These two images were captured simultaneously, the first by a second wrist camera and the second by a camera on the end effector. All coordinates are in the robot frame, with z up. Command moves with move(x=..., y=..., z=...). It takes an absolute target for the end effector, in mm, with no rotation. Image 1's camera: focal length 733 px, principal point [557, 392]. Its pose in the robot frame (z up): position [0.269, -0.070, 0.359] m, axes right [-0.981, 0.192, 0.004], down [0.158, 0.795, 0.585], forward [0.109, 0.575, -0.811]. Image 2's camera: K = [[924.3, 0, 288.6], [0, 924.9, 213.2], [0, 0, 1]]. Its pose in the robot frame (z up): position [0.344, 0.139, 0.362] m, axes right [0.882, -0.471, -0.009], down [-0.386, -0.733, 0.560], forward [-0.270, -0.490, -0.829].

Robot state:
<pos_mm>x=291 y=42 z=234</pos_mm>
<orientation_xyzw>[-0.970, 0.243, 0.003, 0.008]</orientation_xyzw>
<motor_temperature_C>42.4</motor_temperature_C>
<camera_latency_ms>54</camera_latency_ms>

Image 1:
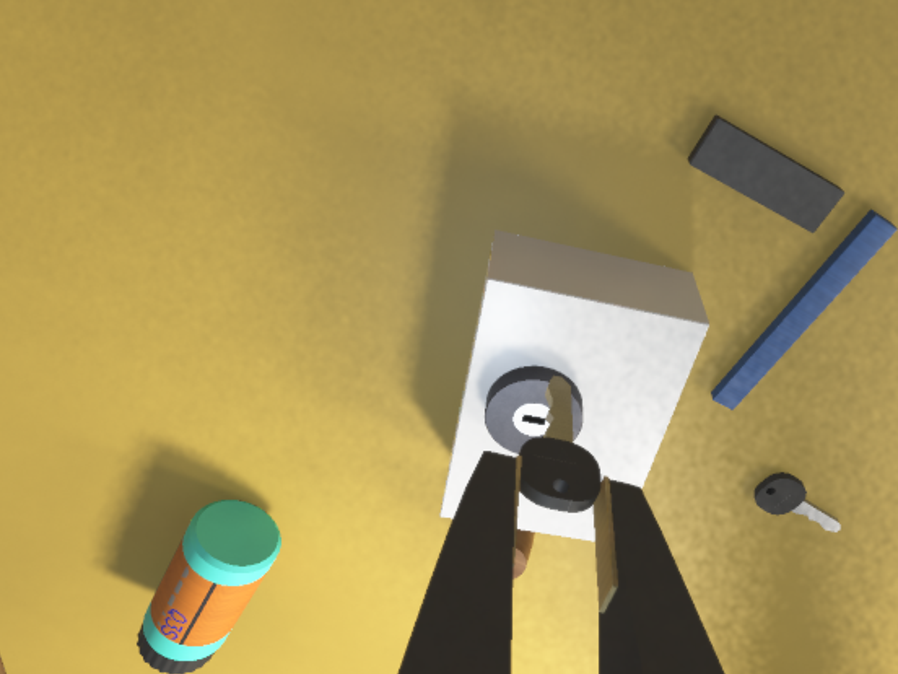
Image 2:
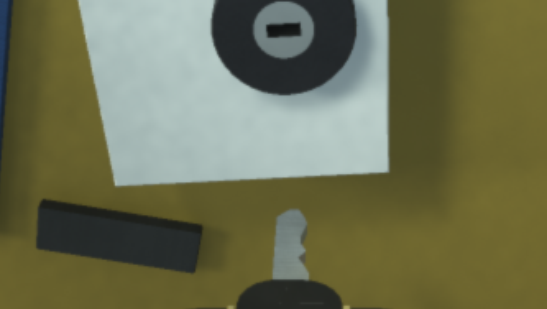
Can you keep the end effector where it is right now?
move(x=291, y=42, z=234)
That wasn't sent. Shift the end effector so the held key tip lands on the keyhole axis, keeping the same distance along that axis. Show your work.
Now at x=291 y=42 z=234
Move by x=13 y=30 z=0
x: 291 + 13 = 304
y: 42 + 30 = 72
z: 234 + 0 = 234
Answer: move(x=304, y=72, z=234)
